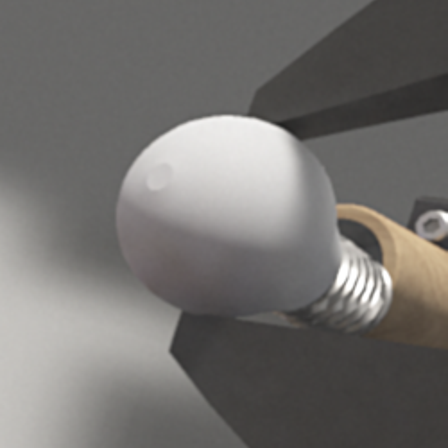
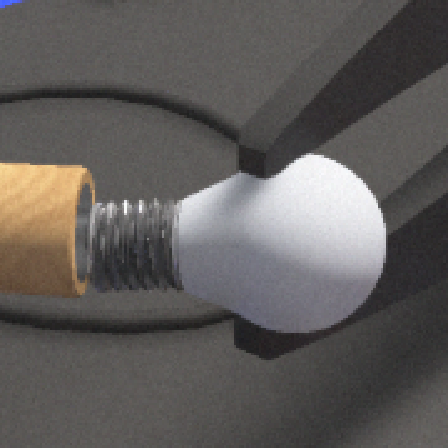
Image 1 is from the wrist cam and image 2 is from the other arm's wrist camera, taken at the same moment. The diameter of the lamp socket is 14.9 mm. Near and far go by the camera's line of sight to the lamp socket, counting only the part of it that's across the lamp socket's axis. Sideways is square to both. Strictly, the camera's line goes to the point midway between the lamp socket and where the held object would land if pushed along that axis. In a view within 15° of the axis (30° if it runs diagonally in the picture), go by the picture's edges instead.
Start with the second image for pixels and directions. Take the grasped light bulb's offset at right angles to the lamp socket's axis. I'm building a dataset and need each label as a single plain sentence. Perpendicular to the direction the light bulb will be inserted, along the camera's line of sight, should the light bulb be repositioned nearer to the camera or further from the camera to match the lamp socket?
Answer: It should be repositioned nearer to the camera.
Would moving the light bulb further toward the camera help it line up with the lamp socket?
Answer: Yes
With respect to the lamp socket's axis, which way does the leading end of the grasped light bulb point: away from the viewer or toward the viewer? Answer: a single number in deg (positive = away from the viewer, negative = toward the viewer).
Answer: +5
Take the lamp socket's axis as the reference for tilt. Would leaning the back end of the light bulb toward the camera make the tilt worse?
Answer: Yes
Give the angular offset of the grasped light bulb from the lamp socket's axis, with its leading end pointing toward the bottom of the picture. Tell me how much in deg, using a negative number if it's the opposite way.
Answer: +4
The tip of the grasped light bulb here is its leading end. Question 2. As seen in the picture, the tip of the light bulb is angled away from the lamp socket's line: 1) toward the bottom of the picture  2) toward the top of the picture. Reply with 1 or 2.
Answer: 1
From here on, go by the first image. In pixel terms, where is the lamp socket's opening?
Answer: (331, 265)
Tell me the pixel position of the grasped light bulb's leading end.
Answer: (344, 299)
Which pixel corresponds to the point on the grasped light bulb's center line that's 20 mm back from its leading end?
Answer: (266, 247)
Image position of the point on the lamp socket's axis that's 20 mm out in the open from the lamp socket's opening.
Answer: (253, 226)
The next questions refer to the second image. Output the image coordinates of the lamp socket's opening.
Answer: (84, 233)
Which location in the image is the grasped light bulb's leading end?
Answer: (95, 247)
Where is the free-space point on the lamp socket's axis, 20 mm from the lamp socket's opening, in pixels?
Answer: (219, 240)
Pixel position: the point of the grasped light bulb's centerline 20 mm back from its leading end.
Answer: (226, 244)
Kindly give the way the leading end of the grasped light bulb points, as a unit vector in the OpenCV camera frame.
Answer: [-0.97, 0.01, 0.24]
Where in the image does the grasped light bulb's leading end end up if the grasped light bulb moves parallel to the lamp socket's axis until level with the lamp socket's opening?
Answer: (90, 247)
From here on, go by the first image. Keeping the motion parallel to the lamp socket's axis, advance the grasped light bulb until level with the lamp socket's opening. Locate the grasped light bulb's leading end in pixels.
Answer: (347, 301)
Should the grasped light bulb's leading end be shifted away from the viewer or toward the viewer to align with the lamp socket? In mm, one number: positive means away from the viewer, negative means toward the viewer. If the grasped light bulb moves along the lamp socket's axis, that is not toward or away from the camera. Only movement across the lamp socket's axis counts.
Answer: +5.1
